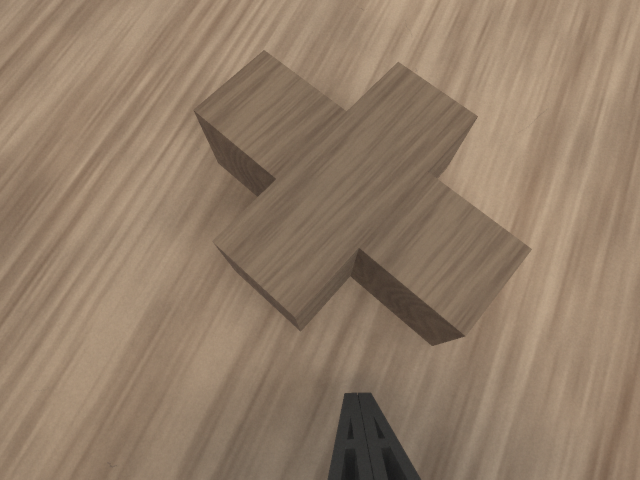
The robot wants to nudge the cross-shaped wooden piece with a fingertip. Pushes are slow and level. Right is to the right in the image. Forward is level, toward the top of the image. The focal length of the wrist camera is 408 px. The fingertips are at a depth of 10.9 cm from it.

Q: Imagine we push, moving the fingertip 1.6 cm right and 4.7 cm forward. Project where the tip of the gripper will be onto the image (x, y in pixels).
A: (407, 241)

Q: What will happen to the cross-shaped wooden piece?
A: It slides, and turns counterclockwise by about 20° (seen from above).
